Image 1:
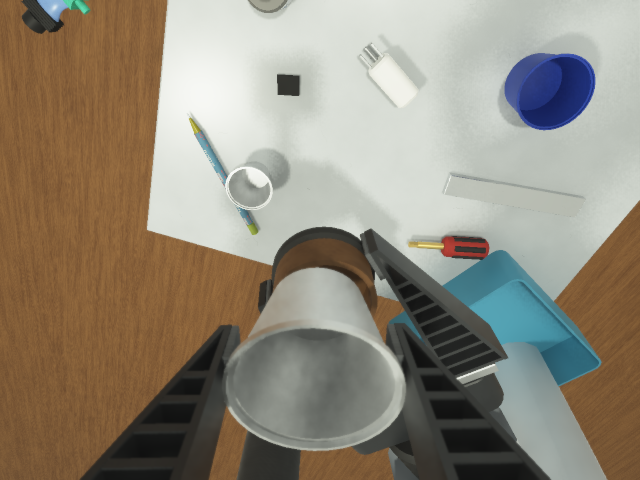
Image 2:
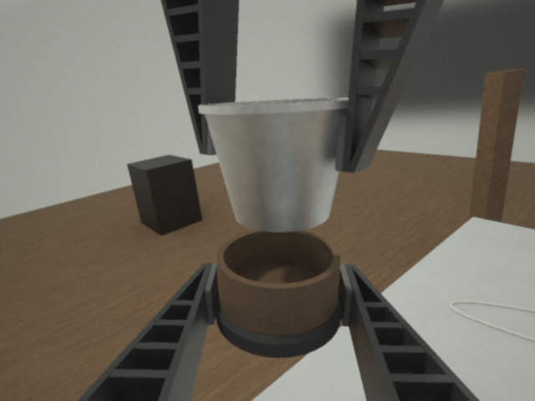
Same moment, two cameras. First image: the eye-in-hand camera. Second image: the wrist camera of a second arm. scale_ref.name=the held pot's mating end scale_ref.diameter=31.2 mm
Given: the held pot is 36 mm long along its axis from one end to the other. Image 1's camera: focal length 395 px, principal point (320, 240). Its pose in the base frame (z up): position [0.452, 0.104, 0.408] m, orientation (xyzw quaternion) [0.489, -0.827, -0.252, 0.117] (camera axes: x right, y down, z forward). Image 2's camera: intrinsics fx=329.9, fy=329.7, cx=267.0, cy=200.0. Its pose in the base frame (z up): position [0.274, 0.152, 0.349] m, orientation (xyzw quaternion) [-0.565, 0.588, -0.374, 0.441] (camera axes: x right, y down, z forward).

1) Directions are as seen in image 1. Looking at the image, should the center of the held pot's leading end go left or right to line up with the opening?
Right
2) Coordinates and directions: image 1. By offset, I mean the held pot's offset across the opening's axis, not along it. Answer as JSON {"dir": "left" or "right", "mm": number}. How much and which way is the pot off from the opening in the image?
{"dir": "left", "mm": 2.6}
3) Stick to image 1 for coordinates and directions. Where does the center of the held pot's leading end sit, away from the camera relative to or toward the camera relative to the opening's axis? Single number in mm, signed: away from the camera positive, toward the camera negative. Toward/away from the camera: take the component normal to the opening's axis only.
-7.9
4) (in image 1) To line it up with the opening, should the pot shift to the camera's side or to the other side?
the other side
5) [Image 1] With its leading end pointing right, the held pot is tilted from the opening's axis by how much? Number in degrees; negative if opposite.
2
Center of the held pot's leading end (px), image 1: (317, 306)
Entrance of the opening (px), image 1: (324, 304)
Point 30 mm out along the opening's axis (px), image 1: (327, 367)
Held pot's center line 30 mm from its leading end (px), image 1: (314, 376)
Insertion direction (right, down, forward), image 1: [-0.02, -0.49, 0.87]
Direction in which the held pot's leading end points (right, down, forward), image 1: [0.02, -0.49, 0.87]
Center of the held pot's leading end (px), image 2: (282, 213)
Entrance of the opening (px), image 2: (278, 252)
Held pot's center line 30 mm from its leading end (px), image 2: (278, 121)
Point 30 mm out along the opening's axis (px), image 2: (277, 161)
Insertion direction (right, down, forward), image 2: [0.01, 0.94, 0.33]
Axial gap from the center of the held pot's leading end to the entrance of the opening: 10.4 mm
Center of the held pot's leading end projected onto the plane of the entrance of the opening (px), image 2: (281, 241)
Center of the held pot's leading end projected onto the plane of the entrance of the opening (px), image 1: (316, 287)
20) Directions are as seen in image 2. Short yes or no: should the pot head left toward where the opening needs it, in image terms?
Yes
